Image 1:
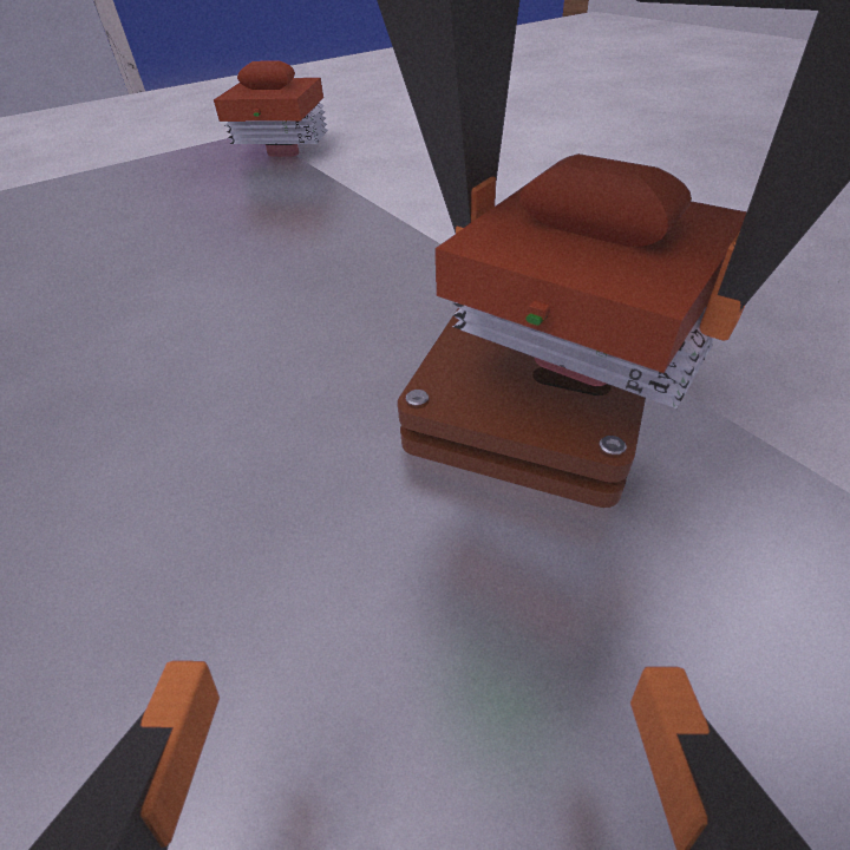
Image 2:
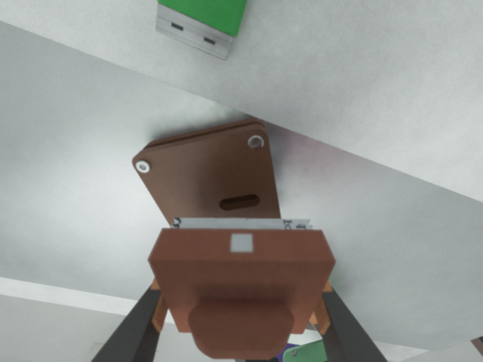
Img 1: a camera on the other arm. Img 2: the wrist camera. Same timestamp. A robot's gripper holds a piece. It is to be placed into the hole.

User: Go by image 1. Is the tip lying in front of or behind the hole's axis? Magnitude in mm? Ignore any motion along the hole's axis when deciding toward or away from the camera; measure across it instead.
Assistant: In front, 5.9 mm
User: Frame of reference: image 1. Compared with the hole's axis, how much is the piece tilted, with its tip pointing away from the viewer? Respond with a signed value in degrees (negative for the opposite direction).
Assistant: 0
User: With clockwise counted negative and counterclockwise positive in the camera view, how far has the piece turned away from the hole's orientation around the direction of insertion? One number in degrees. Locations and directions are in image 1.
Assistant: -13°
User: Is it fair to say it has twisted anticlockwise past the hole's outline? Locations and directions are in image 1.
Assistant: No
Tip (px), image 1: (571, 368)
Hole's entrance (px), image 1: (571, 380)
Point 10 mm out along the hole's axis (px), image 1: (576, 351)
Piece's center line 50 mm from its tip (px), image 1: (609, 166)
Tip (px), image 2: (241, 223)
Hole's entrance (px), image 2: (239, 202)
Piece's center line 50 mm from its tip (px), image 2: (240, 354)
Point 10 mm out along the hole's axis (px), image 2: (238, 216)
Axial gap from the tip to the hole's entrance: 8.9 mm
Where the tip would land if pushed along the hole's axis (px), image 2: (242, 210)
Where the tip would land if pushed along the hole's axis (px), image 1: (567, 393)
